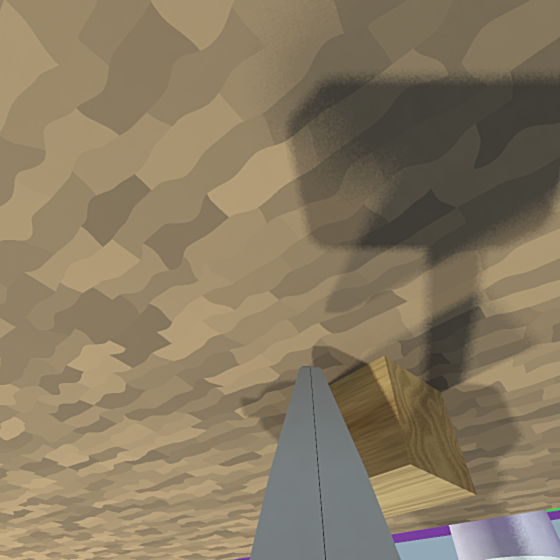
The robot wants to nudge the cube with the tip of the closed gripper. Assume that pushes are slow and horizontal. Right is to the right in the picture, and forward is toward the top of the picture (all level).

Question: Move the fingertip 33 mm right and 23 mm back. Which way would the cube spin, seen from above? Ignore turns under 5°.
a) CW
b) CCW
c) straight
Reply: a

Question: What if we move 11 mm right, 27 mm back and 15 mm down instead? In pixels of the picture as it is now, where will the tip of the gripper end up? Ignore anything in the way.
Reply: (330, 375)

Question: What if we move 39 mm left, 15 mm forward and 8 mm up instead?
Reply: (181, 362)
